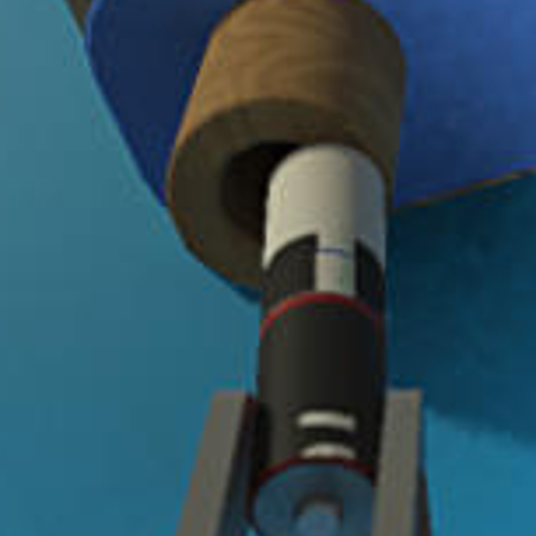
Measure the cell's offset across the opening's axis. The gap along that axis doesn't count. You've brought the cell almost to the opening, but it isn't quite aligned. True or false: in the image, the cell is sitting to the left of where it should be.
False

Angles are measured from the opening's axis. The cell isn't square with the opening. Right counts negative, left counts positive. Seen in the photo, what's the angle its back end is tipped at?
-5°

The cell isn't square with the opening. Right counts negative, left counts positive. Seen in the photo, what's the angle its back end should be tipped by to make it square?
5°

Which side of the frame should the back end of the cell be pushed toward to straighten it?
Left

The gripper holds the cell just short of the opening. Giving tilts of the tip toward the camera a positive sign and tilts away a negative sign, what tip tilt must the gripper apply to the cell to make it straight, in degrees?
-2°

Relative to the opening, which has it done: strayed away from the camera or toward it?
toward
